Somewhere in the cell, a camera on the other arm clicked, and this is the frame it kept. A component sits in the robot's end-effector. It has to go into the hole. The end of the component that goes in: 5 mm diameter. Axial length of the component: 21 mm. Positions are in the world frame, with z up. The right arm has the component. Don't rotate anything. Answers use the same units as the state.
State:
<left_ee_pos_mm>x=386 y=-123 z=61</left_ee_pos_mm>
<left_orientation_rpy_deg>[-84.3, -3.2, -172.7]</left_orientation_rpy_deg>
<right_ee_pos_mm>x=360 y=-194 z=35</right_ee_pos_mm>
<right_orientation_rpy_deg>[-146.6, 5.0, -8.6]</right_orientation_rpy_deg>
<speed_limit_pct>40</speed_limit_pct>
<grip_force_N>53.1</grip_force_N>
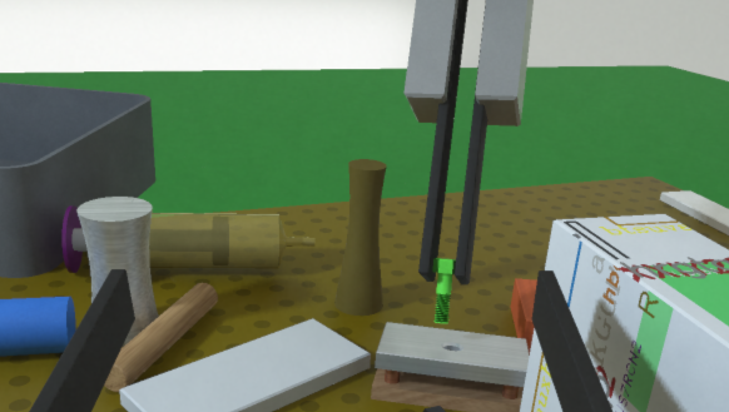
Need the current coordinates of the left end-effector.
x=386 y=-123 z=61
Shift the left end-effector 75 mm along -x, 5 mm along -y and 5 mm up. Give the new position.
x=311 y=-128 z=66
